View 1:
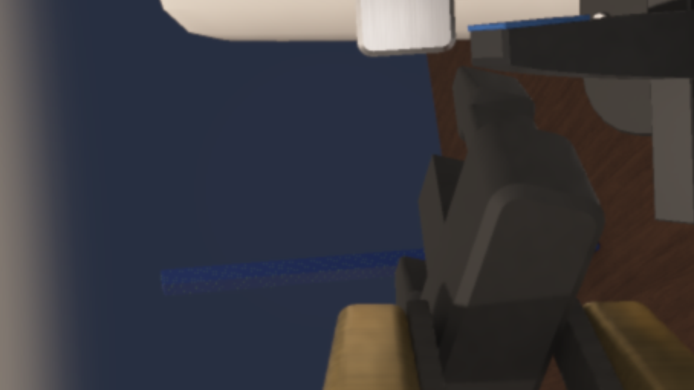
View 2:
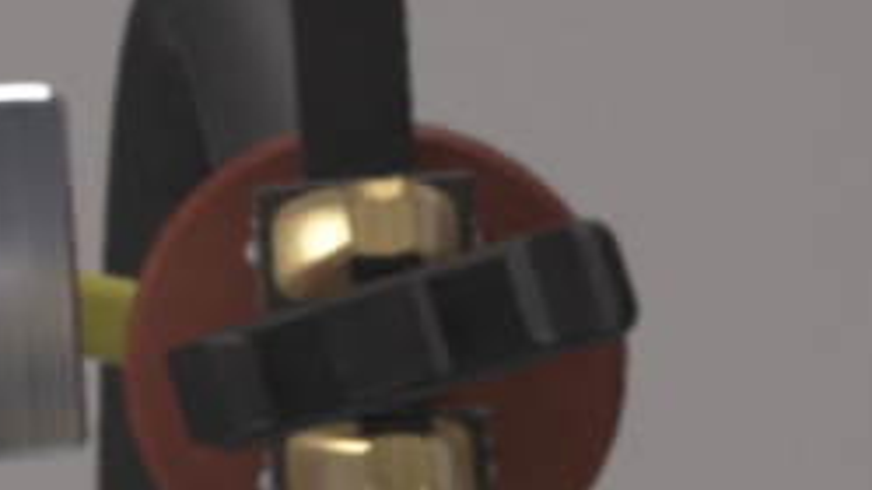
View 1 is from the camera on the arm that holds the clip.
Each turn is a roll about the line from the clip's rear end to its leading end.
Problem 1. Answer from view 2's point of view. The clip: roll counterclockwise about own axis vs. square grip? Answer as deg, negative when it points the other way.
13.8
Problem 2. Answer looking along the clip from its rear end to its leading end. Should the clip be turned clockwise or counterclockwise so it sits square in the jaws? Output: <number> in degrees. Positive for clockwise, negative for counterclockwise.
-13.8
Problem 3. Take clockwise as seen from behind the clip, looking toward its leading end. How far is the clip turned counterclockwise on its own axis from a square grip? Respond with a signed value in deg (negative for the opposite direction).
-13.8
